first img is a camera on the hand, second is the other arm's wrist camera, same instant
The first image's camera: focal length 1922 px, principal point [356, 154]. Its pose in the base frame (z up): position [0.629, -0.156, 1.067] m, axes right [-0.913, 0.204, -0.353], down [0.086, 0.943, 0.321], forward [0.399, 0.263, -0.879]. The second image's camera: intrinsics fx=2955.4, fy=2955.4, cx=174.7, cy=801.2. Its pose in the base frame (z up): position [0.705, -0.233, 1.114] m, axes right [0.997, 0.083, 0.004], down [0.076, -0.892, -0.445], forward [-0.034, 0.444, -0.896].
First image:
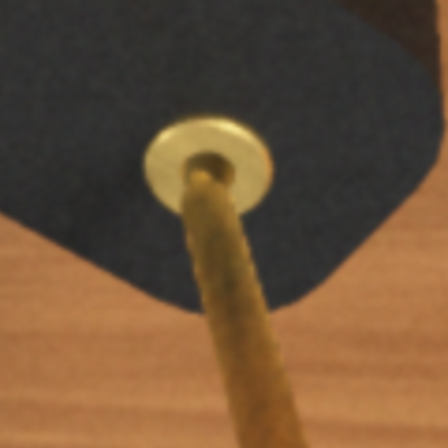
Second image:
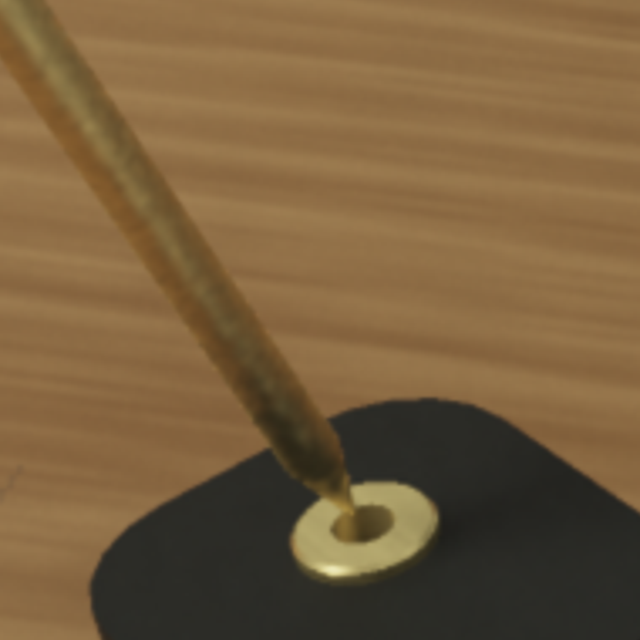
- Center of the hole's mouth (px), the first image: [207, 173]
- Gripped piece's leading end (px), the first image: [197, 172]
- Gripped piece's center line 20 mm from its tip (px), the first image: [225, 275]
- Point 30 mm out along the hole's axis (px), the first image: [184, 408]
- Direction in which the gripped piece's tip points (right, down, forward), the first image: [-0.19, -0.40, 0.90]
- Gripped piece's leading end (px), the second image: [352, 512]
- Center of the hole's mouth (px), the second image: [363, 524]
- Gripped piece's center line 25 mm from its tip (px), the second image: [197, 286]
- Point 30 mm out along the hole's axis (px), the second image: [281, 187]
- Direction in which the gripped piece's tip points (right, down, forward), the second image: [0.48, 0.57, 0.67]
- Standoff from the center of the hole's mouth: 3.0 mm
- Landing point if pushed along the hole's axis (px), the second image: [359, 543]
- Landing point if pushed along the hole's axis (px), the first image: [199, 152]
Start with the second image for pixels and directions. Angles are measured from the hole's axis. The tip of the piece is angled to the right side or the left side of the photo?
It is angled to the right side.
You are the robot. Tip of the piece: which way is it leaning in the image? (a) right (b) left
a
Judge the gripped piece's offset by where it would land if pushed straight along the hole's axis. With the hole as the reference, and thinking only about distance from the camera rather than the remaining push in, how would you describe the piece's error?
Closer to the camera than the target
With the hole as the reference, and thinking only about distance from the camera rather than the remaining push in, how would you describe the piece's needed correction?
Further from the camera
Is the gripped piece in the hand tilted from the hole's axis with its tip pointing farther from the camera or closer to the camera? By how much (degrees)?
7° farther
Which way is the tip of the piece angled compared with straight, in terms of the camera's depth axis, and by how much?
Away from the camera, 7°
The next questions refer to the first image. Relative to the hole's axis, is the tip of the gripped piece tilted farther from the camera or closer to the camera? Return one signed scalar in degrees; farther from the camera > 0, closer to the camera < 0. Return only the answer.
14
